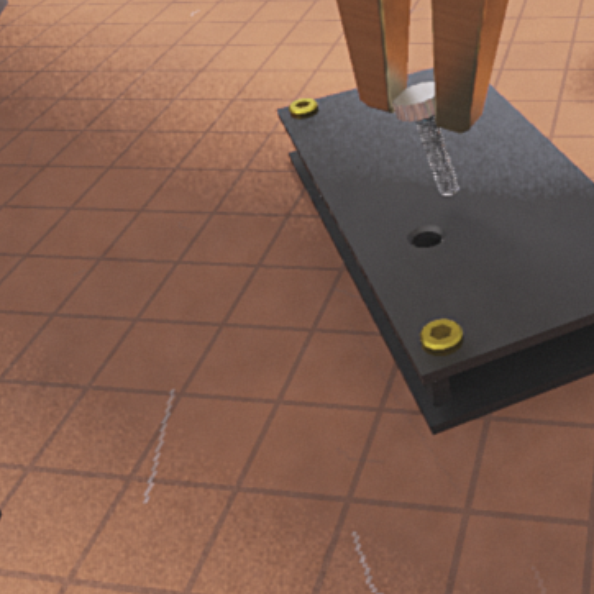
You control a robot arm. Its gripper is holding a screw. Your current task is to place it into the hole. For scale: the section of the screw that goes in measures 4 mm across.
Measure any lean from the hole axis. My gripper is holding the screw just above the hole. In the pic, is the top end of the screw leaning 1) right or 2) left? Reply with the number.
2
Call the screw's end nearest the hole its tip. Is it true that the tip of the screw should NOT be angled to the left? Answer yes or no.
no
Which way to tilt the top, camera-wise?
Toward the camera.
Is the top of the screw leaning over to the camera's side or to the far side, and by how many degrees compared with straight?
To the far side, 6.7 degrees.
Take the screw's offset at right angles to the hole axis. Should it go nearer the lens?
Yes
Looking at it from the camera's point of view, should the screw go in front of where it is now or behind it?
front
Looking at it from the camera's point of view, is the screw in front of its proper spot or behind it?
behind
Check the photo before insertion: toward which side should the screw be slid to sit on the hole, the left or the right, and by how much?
The left, 5 mm
